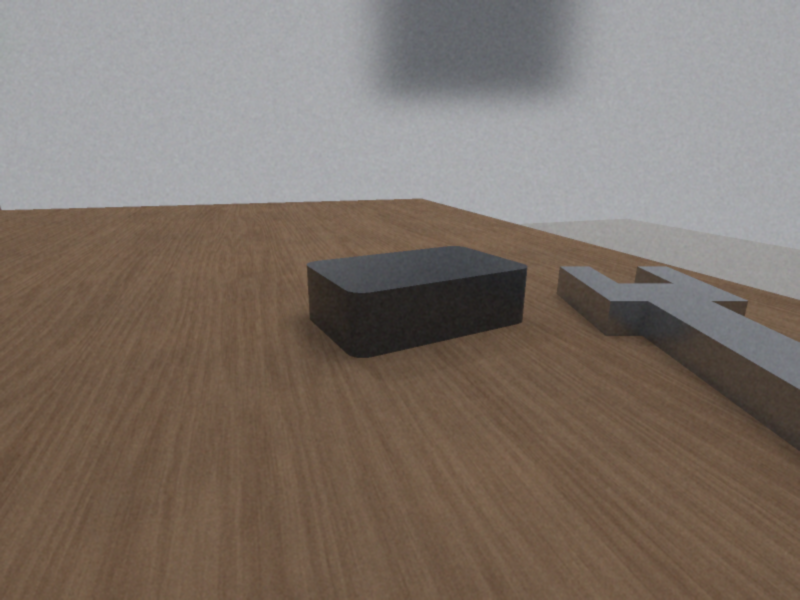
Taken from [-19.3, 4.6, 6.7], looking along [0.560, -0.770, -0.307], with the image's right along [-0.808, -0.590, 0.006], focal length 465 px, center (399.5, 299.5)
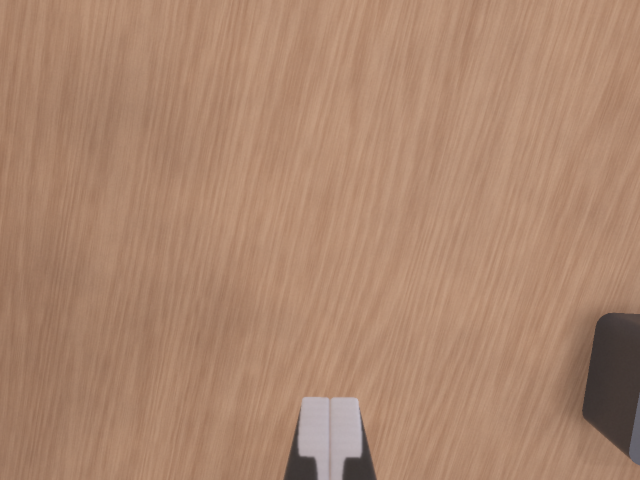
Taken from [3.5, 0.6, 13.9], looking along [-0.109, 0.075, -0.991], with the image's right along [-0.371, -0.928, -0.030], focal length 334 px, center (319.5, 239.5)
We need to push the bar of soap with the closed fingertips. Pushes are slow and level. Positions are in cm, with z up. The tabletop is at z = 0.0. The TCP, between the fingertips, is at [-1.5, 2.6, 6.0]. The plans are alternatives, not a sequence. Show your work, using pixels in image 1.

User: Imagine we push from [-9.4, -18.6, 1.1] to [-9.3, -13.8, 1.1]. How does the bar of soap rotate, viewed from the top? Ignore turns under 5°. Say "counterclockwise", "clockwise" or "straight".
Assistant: Center of mass: [416, 292]
Path: [505, 259] to [459, 277]
Looking along the push, its line passes 0.1 cm left of the center of mass.
That leaves almost no lever to turn it.
Answer: straight

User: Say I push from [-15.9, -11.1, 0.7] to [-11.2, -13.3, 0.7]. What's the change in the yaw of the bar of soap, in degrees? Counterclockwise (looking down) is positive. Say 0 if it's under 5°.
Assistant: Center of mass: [416, 292]
Path: [590, 337] to [491, 297]
Looking along the push, its line passes 3.3 cm right of the center of mass.
Pushing on the right turns it counterclockwise.
Answer: 20
